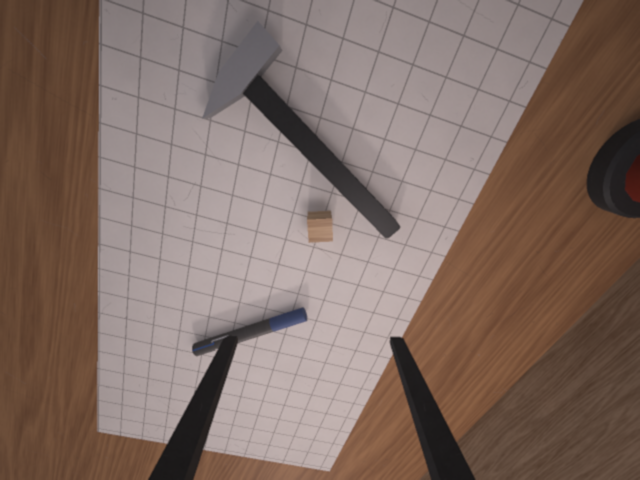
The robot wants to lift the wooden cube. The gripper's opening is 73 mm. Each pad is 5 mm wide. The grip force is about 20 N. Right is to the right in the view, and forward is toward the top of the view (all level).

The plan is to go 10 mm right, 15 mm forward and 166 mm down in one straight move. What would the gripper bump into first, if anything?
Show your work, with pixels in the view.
Path of the gripper's tip: [314, 338] to [324, 206]
Height above the table: 165 mm to -1 mm
After 152 mm, a finger hits the hammer at [363, 211].
Answer: The hammer
